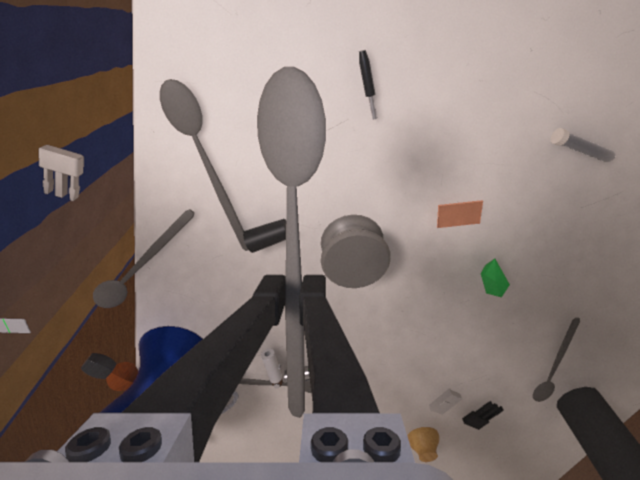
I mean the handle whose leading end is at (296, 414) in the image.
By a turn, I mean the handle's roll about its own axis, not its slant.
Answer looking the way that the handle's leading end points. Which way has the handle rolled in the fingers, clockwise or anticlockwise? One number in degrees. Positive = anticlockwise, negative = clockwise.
-21.0
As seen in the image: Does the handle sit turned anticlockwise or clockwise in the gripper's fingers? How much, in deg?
21.0° clockwise
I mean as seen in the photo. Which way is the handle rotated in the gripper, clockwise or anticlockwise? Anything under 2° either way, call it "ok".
Clockwise
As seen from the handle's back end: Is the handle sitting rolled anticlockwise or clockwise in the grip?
Clockwise
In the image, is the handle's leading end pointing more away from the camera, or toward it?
Away
